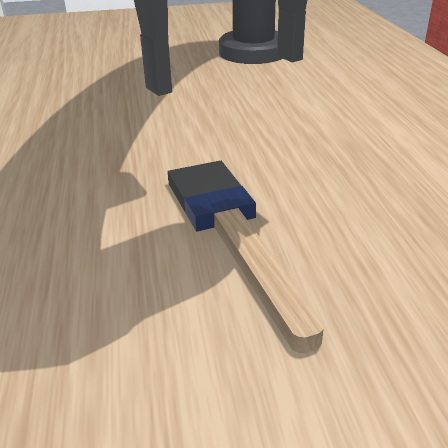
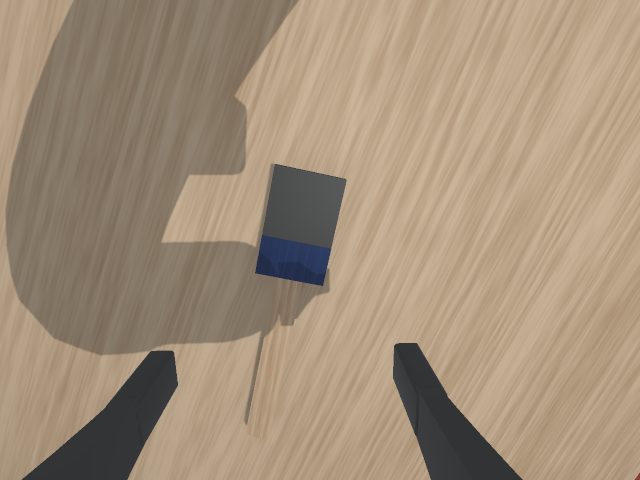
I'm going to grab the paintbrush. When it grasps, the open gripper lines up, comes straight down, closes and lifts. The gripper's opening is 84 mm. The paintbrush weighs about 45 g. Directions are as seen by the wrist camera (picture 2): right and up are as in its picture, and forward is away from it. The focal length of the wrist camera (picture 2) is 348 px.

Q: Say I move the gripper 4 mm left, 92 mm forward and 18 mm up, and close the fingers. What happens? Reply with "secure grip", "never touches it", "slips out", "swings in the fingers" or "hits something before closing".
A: never touches it

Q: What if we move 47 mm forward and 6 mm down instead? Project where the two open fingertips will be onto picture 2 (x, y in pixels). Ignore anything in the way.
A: [213, 347] and [374, 342]

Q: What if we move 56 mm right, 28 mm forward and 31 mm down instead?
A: [321, 412] and [498, 405]

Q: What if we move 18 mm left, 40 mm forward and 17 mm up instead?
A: [172, 304] and [340, 299]

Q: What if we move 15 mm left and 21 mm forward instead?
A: [162, 350] and [350, 344]

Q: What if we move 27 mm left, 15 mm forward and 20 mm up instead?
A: [128, 309] and [323, 304]

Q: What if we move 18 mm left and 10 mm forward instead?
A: [142, 359] and [344, 352]

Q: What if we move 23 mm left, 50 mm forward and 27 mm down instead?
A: [172, 383] and [331, 378]

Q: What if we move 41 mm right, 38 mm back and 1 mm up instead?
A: [266, 418] and [565, 406]
